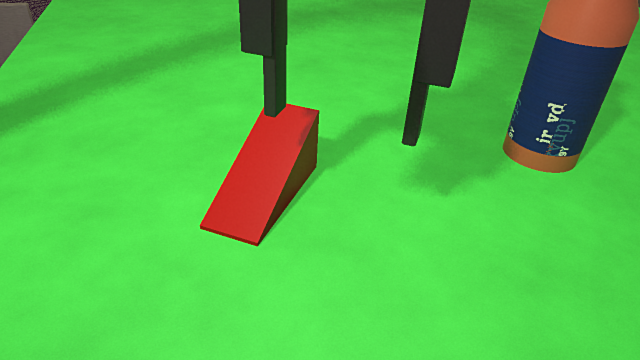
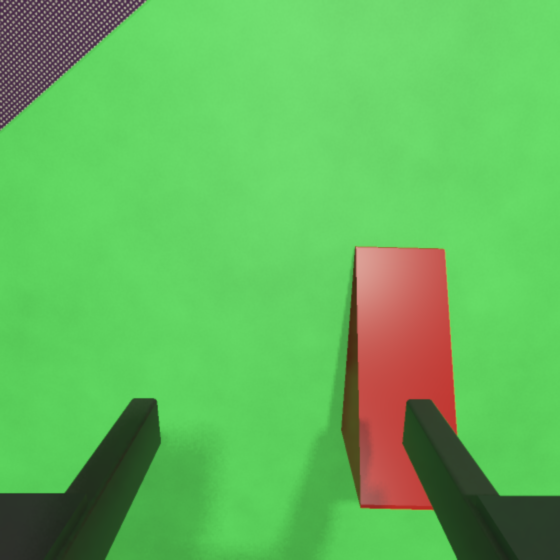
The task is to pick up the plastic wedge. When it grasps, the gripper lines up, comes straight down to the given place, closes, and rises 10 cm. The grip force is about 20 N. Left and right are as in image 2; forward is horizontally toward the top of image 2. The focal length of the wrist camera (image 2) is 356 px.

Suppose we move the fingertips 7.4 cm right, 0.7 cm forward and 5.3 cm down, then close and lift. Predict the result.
A finger hits the plastic wedge on the way in.

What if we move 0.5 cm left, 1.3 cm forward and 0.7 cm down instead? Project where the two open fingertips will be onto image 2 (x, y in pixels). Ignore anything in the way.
(150, 368) and (384, 368)

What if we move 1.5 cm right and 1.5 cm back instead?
(211, 461) and (445, 462)
